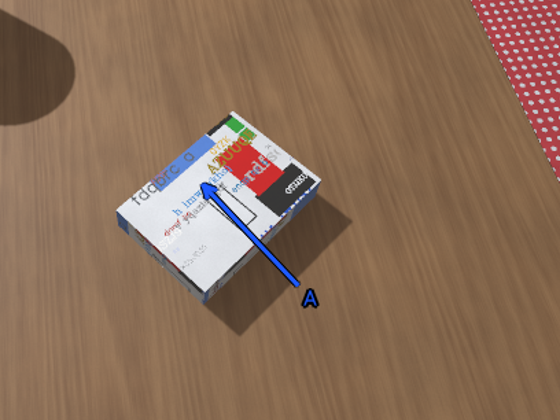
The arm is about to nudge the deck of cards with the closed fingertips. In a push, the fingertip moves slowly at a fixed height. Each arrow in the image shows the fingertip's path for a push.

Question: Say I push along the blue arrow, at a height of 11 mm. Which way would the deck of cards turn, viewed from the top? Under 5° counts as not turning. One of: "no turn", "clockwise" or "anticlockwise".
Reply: no turn
